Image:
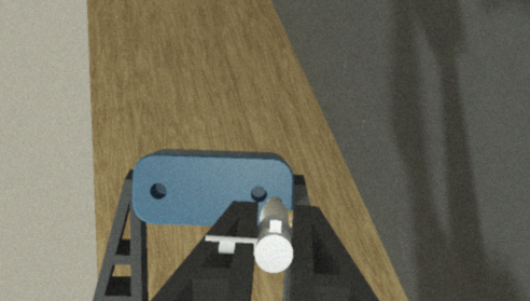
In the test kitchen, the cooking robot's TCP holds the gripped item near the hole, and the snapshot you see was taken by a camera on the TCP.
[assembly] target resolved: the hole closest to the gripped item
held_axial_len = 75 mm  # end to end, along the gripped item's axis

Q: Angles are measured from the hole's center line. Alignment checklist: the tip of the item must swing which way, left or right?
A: left
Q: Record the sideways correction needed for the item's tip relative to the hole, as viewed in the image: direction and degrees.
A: Left, 2.3°
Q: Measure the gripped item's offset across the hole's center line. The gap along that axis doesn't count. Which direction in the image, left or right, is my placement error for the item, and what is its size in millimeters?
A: Right, 4.0 mm
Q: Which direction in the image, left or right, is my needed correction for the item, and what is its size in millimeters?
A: Left, 4.0 mm
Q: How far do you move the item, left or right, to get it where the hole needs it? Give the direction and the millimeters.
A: 4.0 mm left
